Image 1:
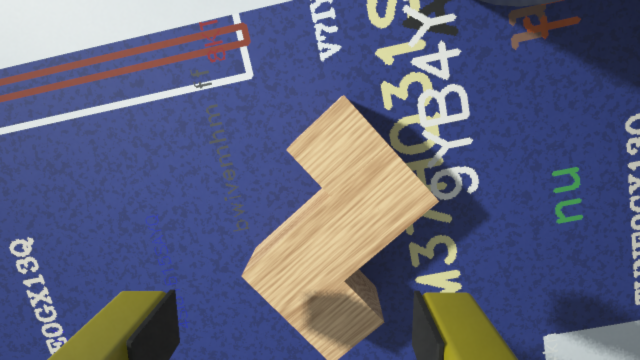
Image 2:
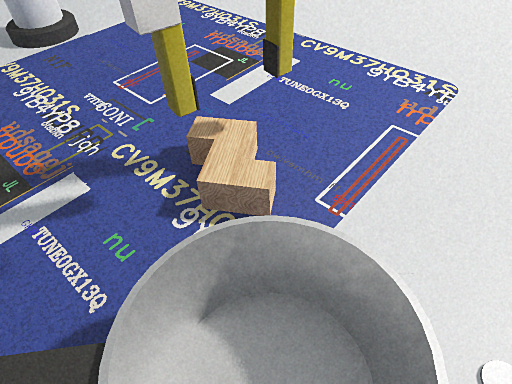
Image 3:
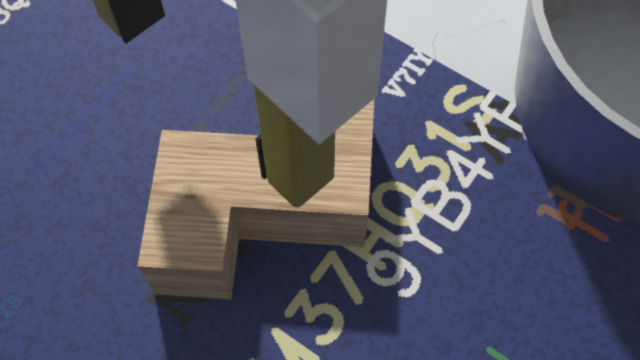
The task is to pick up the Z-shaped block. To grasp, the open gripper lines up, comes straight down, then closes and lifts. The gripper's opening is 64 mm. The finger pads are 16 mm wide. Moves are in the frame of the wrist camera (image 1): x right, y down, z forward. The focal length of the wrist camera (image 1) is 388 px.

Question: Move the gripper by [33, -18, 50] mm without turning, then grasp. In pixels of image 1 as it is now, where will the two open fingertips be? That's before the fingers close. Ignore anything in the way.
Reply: [306, 227] and [466, 227]

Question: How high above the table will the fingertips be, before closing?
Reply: 20 mm

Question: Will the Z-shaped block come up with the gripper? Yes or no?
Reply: No
